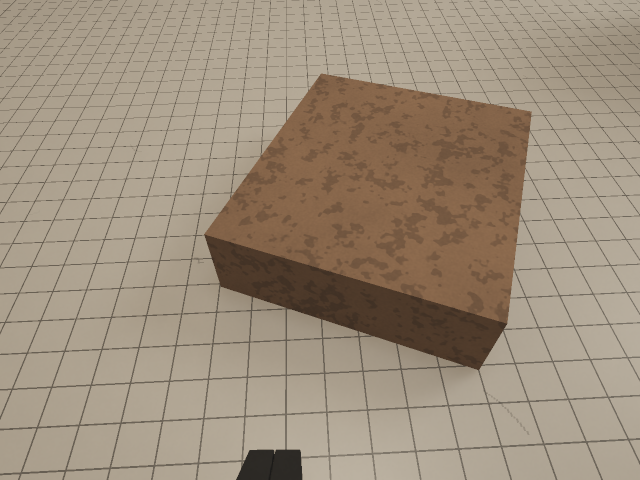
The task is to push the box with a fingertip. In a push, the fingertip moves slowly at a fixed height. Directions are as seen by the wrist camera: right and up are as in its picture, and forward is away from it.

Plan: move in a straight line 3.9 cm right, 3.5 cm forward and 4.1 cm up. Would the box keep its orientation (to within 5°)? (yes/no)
no

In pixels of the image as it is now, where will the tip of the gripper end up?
(428, 257)

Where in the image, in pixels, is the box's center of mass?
(385, 194)

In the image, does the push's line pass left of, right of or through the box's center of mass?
Right of it
